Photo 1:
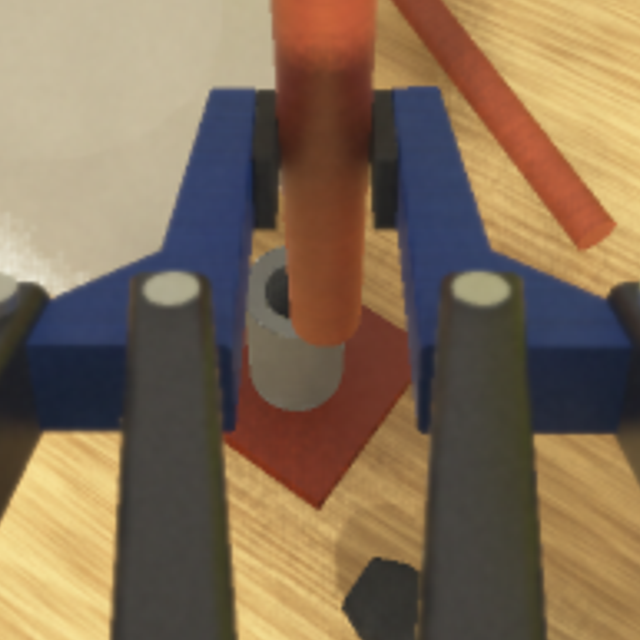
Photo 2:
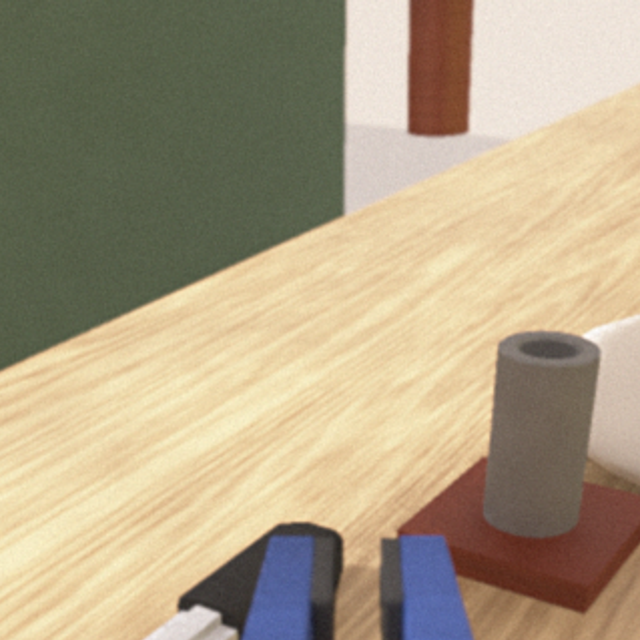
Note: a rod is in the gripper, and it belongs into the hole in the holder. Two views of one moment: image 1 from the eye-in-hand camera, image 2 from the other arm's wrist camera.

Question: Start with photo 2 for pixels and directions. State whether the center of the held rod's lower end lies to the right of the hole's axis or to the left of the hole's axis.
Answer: left
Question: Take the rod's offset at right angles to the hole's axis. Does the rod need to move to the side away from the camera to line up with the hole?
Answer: Yes
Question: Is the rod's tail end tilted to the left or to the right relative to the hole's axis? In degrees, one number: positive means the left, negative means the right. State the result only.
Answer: +1.6
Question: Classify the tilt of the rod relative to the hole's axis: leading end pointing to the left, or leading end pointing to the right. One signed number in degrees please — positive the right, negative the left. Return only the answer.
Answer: +1.6
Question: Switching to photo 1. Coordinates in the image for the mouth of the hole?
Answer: (295,289)
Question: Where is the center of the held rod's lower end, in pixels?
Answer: (325,314)
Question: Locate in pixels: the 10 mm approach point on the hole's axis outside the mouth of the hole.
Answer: (295,263)
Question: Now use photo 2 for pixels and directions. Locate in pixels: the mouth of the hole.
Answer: (549,346)
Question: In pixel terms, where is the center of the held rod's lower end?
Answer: (437,131)
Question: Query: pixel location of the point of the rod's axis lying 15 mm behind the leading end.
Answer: (440,30)
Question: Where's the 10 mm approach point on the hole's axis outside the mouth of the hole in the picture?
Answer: (555,294)
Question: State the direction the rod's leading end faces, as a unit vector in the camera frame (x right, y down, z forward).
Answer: [0.03, 0.85, 0.52]
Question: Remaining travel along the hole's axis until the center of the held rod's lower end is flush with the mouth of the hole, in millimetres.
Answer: 39.3 mm
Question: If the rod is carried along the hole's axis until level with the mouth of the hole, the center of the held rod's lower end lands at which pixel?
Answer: (426,359)
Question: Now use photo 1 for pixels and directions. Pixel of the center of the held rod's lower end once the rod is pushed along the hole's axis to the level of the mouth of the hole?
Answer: (321,413)
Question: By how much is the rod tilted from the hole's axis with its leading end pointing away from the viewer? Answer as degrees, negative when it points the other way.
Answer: +1.4
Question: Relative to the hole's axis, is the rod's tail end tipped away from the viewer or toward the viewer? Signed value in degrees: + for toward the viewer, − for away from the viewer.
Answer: +1.4
